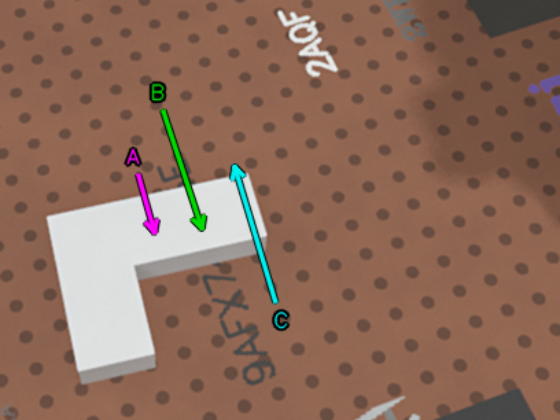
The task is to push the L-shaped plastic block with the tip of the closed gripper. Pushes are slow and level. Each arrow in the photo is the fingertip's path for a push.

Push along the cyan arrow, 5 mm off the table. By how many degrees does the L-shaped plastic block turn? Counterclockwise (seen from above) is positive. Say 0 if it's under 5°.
40
